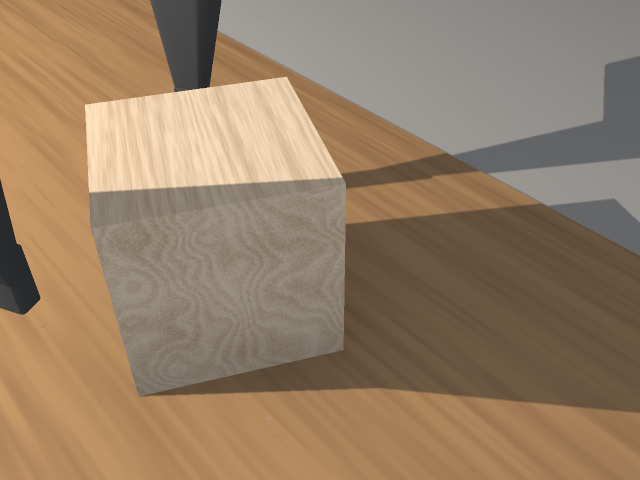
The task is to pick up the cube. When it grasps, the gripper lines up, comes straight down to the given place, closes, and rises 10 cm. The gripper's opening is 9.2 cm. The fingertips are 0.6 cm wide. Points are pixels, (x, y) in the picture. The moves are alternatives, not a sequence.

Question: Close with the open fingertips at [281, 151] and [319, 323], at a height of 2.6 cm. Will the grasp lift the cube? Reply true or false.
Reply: true

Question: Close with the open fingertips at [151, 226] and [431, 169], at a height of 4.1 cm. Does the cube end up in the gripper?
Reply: No

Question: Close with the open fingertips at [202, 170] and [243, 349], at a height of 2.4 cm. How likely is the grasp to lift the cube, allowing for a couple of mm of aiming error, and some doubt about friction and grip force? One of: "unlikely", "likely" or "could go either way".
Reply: likely

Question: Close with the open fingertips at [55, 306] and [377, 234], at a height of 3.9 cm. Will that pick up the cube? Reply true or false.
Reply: true

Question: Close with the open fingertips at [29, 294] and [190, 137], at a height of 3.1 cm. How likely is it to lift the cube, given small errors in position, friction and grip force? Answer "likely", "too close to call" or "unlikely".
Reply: unlikely

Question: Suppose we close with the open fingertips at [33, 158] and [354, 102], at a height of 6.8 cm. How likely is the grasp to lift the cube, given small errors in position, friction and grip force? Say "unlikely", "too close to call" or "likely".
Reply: unlikely

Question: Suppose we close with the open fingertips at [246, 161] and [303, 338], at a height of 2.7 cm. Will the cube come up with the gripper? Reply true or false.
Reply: true

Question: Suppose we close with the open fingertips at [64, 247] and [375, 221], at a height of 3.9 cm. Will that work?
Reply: Yes

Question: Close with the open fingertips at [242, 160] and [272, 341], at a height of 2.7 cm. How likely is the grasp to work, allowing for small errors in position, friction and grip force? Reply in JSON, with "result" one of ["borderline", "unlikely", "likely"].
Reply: {"result": "likely"}
